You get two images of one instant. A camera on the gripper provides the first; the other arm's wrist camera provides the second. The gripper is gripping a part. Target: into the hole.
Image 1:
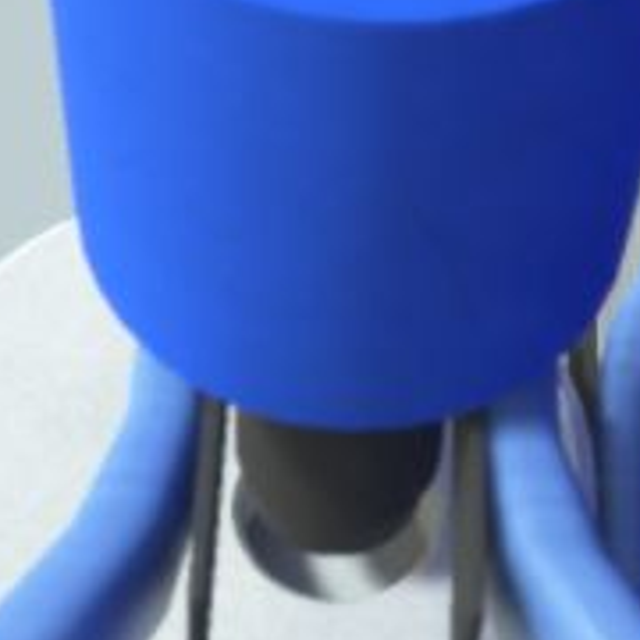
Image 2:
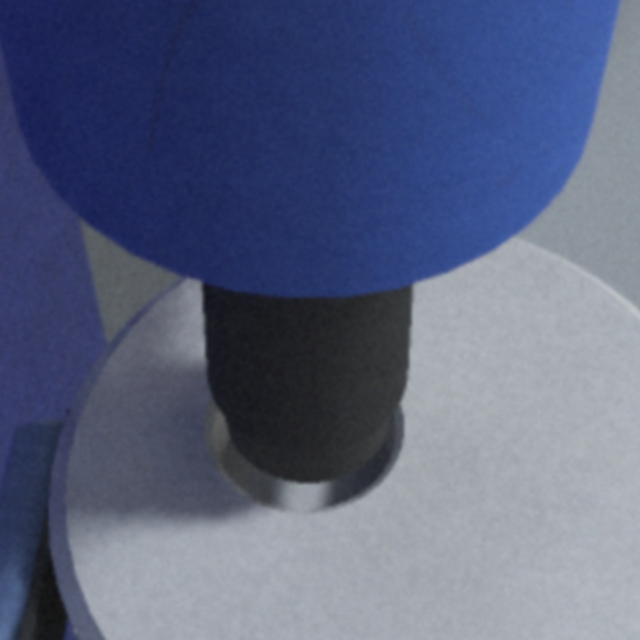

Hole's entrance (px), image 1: [338, 507]
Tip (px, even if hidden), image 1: [335, 488]
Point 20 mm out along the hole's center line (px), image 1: [350, 355]
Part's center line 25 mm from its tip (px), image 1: [347, 295]
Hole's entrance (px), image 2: [304, 425]
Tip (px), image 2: [307, 422]
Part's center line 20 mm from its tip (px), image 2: [308, 254]
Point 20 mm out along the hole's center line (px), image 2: [301, 266]
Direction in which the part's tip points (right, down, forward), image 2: [-0.06, 0.52, 0.85]
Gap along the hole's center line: 1.6 mm
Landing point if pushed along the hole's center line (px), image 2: [308, 433]
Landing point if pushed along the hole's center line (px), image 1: [334, 499]
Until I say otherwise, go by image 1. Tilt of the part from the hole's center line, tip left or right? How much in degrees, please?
0°
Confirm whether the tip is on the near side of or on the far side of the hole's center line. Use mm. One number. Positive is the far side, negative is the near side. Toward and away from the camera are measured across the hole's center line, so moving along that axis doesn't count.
0.7
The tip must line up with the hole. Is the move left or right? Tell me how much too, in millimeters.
0.3 mm right
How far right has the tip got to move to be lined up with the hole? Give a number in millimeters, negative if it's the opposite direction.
0.3
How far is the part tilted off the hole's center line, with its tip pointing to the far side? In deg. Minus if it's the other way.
1
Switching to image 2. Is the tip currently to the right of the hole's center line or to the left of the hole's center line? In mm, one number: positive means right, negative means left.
0.2
